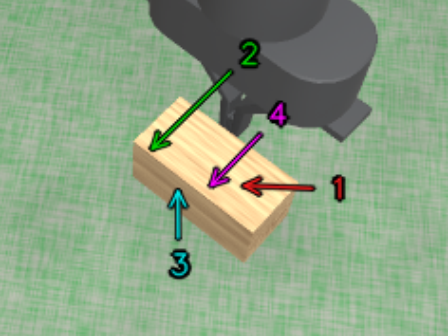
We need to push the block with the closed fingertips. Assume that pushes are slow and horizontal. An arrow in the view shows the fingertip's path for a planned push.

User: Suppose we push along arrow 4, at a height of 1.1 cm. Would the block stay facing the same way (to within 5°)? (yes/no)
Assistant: yes
